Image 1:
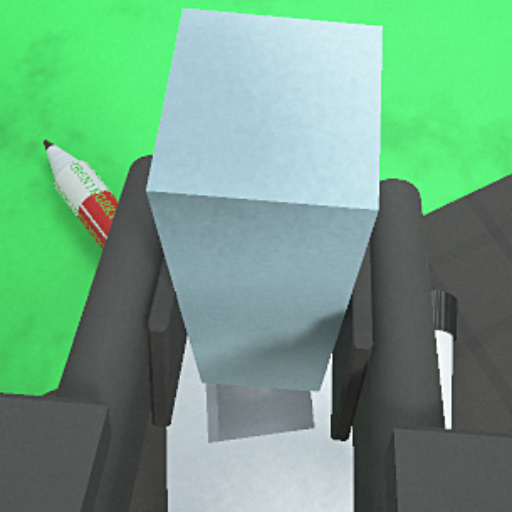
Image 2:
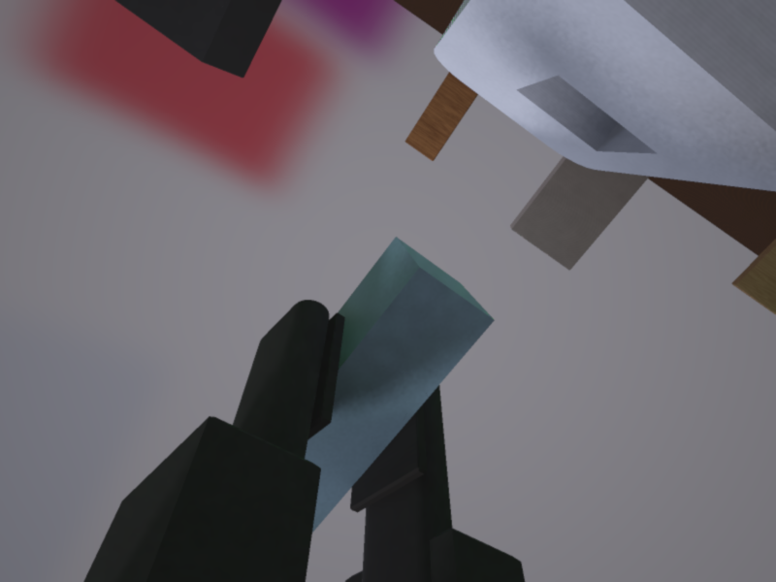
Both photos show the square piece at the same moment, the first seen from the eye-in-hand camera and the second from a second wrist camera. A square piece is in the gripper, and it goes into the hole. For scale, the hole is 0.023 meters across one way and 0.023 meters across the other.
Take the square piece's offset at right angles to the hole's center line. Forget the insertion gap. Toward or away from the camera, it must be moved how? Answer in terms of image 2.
Away from the camera
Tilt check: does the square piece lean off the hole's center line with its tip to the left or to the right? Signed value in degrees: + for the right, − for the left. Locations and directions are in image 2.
3.6
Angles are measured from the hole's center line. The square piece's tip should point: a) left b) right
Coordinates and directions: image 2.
a
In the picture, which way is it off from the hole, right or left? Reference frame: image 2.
left
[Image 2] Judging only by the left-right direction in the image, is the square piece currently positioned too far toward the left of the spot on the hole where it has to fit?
Yes
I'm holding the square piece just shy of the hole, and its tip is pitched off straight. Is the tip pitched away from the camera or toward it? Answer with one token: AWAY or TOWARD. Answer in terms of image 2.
AWAY
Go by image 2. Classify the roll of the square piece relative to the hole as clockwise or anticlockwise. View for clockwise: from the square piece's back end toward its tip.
Clockwise
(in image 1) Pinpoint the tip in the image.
(266, 327)
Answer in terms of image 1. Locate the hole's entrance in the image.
(257, 380)
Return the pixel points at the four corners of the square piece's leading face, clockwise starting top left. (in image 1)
(217, 268), (326, 277), (319, 391), (201, 382)
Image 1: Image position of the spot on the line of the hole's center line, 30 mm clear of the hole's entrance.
(245, 343)
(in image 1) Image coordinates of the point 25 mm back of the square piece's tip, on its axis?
(268, 281)
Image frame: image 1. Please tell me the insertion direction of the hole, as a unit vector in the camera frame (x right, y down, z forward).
[0.00, 0.54, 0.84]
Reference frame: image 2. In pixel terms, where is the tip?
(442, 276)
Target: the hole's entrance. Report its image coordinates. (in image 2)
(580, 118)
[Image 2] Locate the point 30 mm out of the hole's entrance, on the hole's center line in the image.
(488, 246)
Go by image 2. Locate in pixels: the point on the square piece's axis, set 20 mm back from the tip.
(385, 346)
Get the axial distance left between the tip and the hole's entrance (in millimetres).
40.4
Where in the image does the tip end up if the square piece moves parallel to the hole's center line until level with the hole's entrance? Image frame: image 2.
(563, 104)
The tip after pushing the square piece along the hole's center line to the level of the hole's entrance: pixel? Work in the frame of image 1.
(278, 380)
